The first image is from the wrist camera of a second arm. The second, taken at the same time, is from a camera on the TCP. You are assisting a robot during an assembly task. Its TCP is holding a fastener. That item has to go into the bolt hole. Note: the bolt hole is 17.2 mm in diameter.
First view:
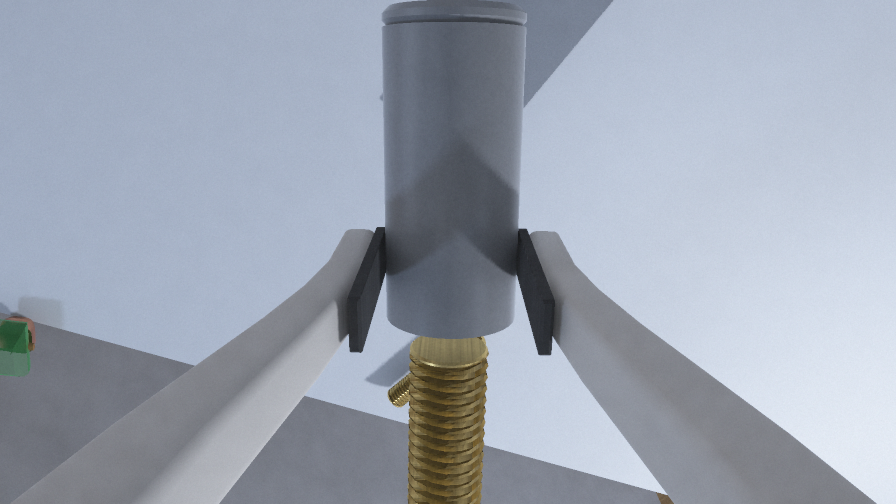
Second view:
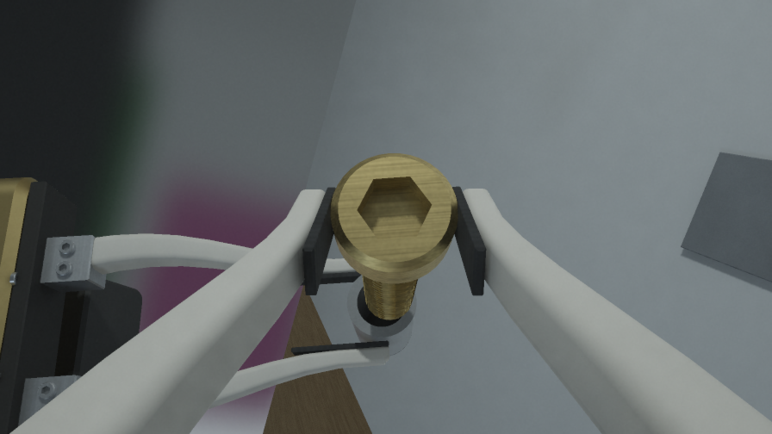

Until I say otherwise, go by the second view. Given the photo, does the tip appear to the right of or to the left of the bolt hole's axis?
Right
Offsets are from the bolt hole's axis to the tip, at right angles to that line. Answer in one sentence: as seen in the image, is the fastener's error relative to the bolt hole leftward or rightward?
Its error is rightward.
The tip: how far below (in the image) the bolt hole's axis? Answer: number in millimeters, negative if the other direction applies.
0.0
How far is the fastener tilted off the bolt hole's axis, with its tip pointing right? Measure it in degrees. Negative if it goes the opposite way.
-1
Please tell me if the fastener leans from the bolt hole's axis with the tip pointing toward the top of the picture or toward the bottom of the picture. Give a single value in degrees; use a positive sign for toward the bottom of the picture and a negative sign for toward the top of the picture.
-1
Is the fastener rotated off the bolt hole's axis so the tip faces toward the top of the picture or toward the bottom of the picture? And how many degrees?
1° up
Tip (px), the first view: x=449, y=346
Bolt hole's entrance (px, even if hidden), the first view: x=450, y=313
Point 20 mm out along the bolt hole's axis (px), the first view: x=449, y=408
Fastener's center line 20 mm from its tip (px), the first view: x=446, y=435
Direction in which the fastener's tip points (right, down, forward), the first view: [0.02, -0.96, -0.29]
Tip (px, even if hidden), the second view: x=389, y=297
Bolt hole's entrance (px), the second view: x=381, y=302
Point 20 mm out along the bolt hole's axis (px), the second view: x=380, y=288
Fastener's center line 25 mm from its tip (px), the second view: x=390, y=279
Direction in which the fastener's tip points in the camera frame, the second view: [0.01, 0.34, 0.94]
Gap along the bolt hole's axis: 7.8 mm
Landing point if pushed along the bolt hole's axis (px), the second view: x=389, y=302
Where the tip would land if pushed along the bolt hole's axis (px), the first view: x=449, y=308
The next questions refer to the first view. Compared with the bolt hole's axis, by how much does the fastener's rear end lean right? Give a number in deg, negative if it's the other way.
-1
